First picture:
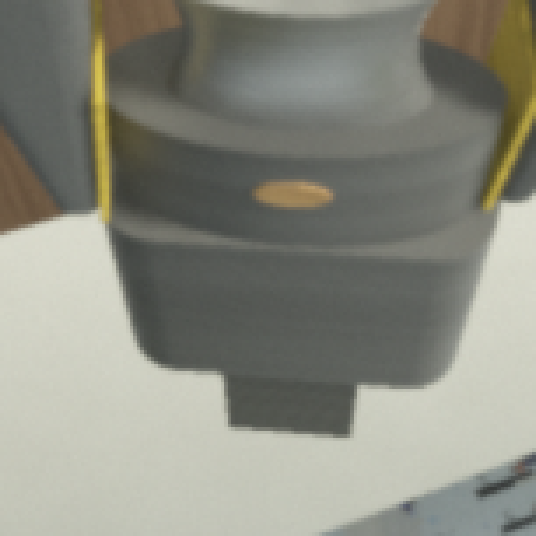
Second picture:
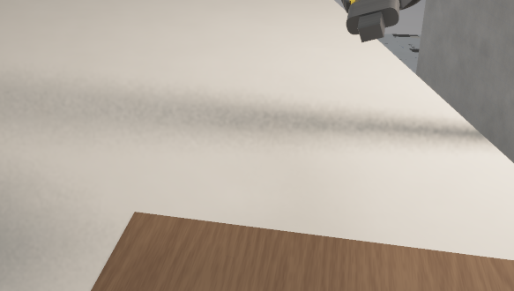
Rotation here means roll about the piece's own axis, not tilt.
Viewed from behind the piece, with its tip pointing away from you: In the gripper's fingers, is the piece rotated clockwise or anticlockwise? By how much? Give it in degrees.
9° clockwise
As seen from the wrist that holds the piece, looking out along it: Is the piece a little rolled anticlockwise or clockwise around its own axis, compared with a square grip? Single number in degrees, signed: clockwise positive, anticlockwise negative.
9
